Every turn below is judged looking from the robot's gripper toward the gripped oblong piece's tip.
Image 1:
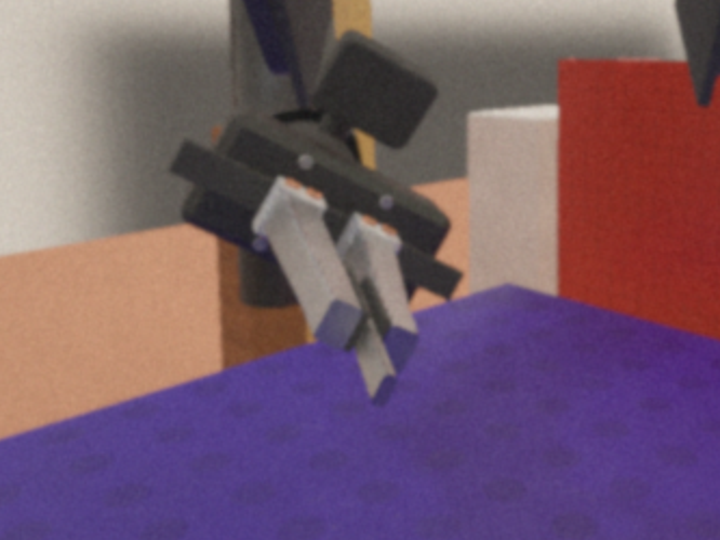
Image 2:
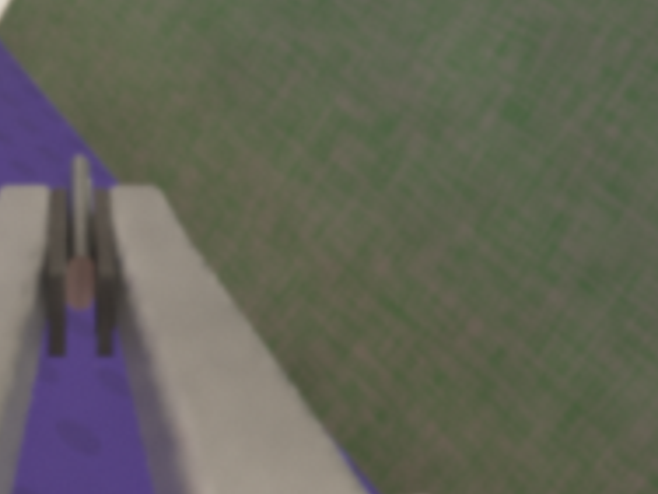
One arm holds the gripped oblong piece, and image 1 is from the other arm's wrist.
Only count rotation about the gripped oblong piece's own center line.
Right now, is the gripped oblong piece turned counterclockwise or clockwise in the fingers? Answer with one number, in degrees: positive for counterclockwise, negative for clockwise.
-2
